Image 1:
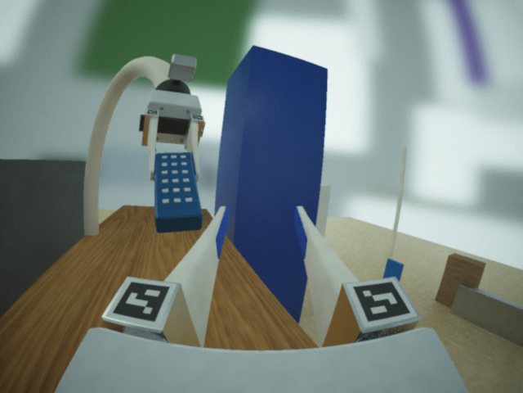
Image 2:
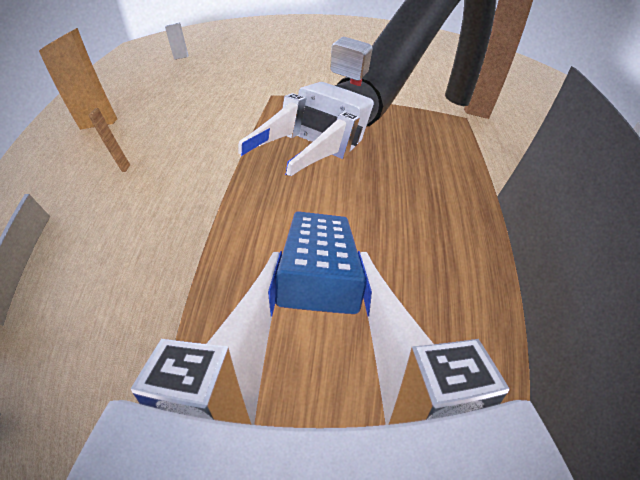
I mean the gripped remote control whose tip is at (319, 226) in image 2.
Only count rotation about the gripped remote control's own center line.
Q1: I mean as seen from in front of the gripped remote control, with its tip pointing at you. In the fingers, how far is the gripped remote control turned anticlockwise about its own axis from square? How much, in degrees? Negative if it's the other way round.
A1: 6.8
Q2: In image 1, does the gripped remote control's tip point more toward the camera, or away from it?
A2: toward
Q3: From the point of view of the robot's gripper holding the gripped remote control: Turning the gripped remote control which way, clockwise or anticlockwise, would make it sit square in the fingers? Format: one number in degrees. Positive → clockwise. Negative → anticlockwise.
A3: -6.8
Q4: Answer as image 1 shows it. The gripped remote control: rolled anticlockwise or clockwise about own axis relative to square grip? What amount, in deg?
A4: anticlockwise, 6.8°
